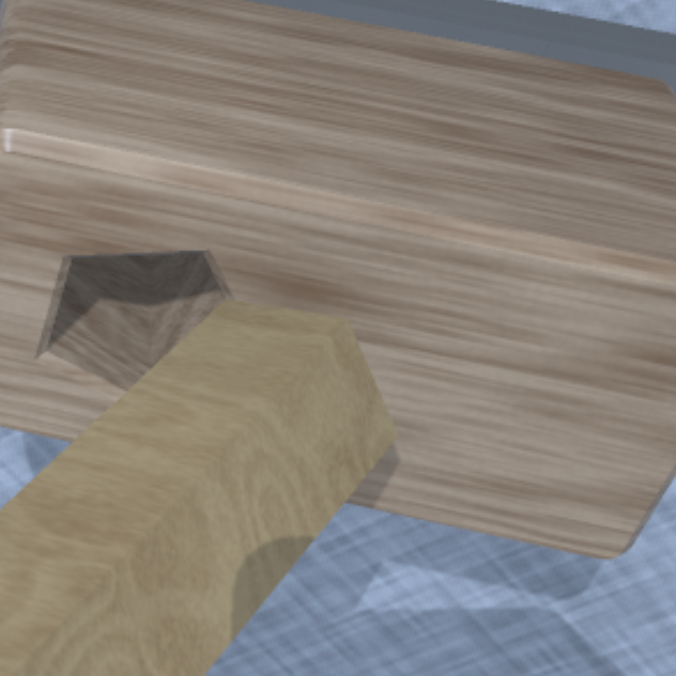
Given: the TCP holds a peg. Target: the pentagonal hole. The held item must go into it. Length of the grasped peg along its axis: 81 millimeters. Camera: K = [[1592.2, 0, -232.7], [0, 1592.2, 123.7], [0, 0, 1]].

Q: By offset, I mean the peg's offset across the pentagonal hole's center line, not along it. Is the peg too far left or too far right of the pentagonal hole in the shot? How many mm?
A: Right, 13.7 mm

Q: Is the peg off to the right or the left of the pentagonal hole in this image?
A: The right

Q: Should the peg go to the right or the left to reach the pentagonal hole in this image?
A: The left

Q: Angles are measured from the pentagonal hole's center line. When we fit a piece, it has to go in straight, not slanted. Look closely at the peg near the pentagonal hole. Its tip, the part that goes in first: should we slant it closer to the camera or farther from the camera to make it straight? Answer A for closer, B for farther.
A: A

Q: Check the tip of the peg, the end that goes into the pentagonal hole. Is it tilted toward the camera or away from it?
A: Away from it

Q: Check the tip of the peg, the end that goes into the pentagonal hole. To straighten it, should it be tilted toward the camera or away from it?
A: Toward the camera

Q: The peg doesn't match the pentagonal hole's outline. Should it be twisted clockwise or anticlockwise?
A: clockwise

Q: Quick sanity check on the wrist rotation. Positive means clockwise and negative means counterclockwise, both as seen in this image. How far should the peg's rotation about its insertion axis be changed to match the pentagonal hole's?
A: 6.2°

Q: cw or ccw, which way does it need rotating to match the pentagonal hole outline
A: cw

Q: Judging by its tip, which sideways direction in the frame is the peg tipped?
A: Right

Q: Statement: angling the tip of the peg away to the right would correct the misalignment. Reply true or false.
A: false

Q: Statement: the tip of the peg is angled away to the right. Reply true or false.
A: true
